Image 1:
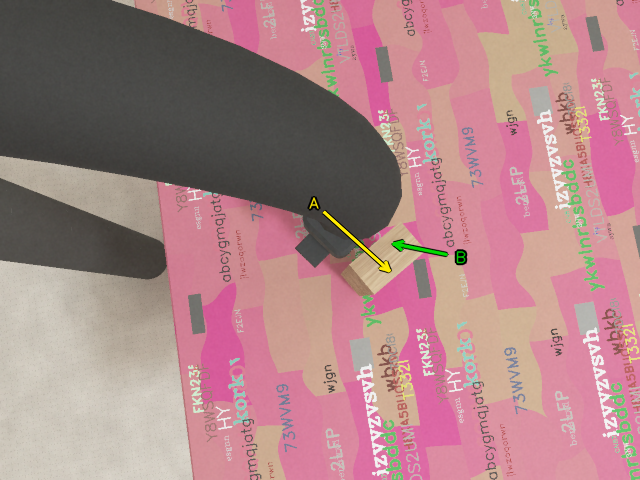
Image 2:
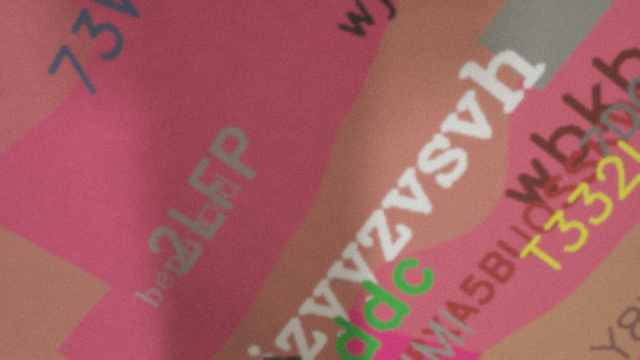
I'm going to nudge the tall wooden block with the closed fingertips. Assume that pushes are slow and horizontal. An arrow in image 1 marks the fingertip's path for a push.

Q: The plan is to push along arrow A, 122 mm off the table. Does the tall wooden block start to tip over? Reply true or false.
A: true
